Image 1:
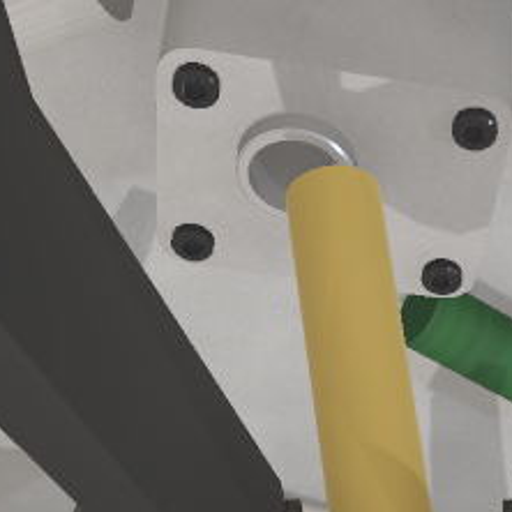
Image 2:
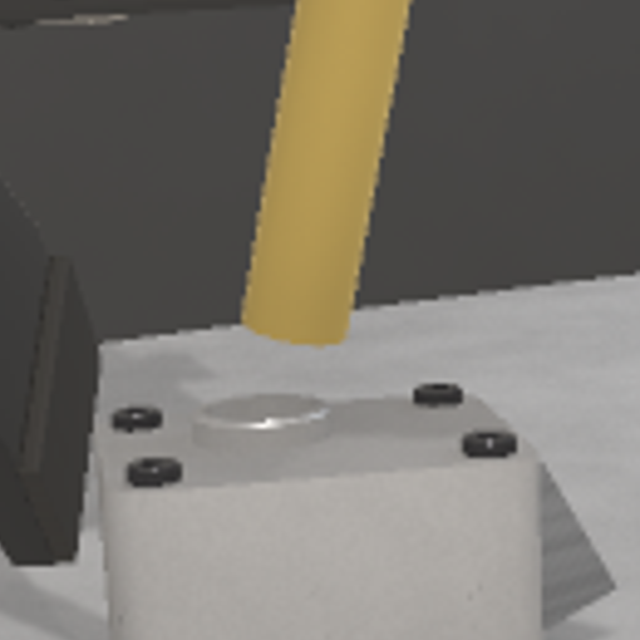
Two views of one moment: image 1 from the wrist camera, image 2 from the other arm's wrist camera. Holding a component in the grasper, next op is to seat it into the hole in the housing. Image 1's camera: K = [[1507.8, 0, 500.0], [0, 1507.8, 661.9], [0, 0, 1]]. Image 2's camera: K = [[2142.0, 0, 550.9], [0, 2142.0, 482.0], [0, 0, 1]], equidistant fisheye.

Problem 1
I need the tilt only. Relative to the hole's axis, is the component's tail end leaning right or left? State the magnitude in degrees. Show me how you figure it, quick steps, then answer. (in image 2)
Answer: Leading end at (294, 327)
30 mm back along its center line: (336, 92)
If it were straight, that would be at (283, 85)
The difference has a component of 52.2 px right
At about 8.29 px/mm, that's 52.2 / 8.29 = 6.3 mm
Its tail end leans asin(6.3 / 30) = 12° that way, so its leading end points left
=> 12 deg right
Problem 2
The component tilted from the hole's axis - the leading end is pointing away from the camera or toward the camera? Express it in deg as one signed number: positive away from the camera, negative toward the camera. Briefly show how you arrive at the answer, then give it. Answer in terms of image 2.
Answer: If it were straight, the component would be seen about 80° from end-on
It's seen about 73° from end-on
Its tail end leans 80 - 73 = 7° toward the camera, so its leading end points away from the camera
=> +7
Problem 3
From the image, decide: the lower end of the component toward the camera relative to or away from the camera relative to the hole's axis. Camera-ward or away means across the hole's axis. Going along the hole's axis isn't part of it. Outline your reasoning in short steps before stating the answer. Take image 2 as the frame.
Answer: Image 2: leading end at (294, 327), hole at (260, 408)
Image 1: leading end at (333, 196), hole at (295, 178)
Let g be the gap along the axis, d the offset away from image 2's camera, and s the offset to the right in image 2
s ≈ 4.6 mm
In image 2 it looks 9.6 mm out along the axis: 0.98 g + 0.2 d = 9.6
In image 1 it looks 1.7 mm out along the axis: 0.68 g - 0.73 d + 0.09 s = 1.7
Solving: g = 8.5 mm, d = 6.2 mm
=> Away
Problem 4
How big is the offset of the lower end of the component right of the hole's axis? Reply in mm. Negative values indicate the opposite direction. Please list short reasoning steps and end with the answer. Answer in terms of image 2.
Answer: Leading end at (294, 327), hole at (260, 408)
Gap along the axis ≈ 8.6 mm
Pushed straight in, it lands at (297, 395)
Its miss has a component of 37.5 px right
Scale that way ≈ 8.13 px/mm
Offset = 37.5 / 8.13 = 4.6 mm
=> +4.6
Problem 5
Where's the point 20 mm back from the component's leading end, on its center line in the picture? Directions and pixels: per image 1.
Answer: (351, 319)
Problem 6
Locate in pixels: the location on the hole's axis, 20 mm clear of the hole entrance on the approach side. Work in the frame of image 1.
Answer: (285, 280)
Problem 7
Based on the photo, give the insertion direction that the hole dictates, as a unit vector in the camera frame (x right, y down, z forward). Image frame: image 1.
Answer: [0.00, -0.87, 0.50]
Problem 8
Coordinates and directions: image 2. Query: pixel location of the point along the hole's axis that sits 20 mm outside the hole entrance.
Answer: (252, 244)
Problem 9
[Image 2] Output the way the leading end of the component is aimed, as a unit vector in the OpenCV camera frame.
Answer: [-0.20, 0.92, 0.33]
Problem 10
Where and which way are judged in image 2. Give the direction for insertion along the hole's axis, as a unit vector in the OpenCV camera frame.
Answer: [0.02, 0.97, 0.24]
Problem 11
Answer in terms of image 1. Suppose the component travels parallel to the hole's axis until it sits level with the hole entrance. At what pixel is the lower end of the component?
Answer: (336, 153)
